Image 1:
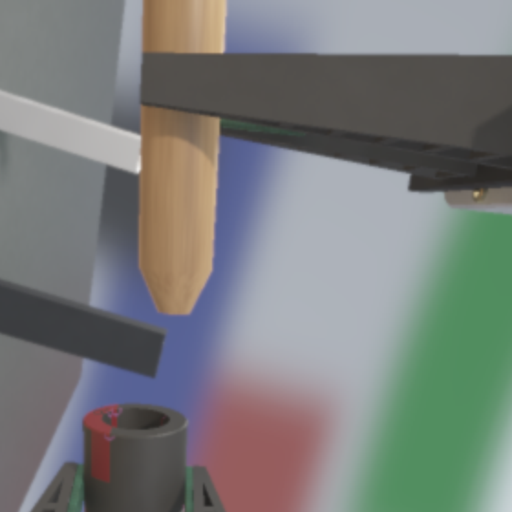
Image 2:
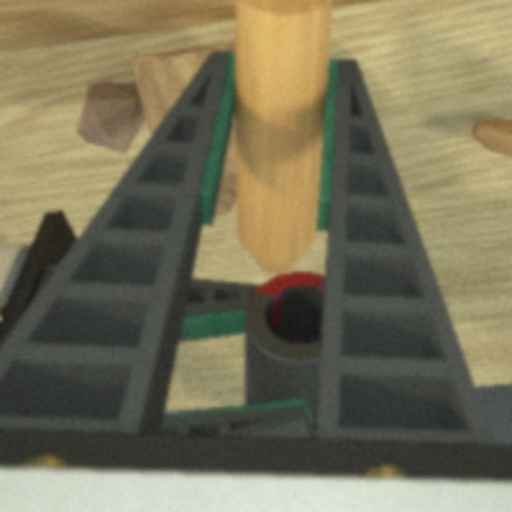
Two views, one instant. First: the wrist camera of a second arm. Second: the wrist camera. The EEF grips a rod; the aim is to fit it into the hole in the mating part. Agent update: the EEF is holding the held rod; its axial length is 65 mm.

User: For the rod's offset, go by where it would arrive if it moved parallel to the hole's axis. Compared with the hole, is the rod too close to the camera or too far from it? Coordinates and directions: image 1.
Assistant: Too close
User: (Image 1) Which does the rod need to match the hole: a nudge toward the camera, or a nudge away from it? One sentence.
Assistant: It needs a nudge away from the camera.
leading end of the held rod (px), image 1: [173, 311]
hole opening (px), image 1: [135, 418]
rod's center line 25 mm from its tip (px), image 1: [178, 189]
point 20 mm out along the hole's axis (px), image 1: [136, 336]
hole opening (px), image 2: [301, 313]
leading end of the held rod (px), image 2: [276, 260]
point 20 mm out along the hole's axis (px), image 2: [304, 253]
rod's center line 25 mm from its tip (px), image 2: [279, 169]
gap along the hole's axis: 0.027 m
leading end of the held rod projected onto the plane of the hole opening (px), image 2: [273, 344]
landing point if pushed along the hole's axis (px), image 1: [170, 427]
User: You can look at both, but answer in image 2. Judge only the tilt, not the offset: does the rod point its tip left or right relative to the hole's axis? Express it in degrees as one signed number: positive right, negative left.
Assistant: 0
